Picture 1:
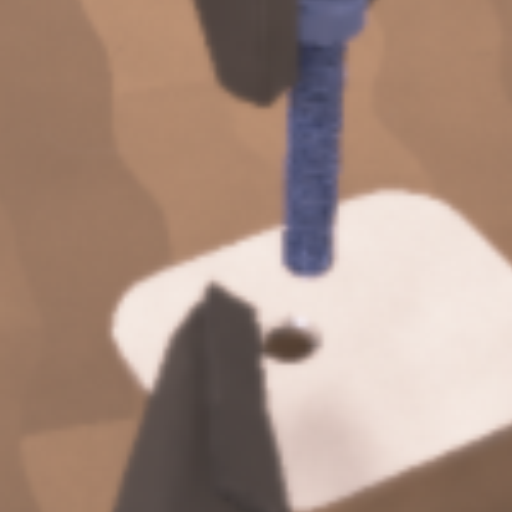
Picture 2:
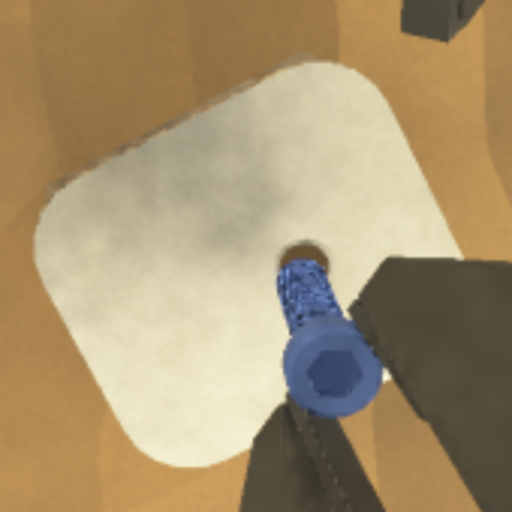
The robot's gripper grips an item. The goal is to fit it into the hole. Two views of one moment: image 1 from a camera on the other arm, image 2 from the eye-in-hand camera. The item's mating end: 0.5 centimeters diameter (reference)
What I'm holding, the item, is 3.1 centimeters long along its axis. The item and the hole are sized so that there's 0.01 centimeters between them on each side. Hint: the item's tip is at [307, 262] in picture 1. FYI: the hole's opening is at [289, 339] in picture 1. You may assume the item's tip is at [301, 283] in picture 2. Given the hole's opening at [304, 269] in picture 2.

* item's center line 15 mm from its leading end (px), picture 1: [314, 133]
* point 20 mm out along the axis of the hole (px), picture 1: [285, 177]
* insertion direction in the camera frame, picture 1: [0.05, 0.84, 0.54]
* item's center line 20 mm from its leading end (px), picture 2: [321, 338]
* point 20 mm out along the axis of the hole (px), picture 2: [335, 317]
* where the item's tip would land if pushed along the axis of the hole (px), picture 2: [287, 259]
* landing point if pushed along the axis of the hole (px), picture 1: [308, 346]
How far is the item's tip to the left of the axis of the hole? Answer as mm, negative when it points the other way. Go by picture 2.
1.9
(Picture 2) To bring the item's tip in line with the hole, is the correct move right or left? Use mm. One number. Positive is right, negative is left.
1.9
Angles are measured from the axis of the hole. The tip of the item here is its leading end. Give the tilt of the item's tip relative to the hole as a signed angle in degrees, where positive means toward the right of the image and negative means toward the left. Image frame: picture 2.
+3°
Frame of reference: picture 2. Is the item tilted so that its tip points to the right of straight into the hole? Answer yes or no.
yes
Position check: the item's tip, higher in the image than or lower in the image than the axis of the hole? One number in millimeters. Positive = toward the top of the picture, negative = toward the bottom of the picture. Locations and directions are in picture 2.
1.0
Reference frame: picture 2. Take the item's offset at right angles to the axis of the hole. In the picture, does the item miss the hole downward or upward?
It misses upward in the picture.
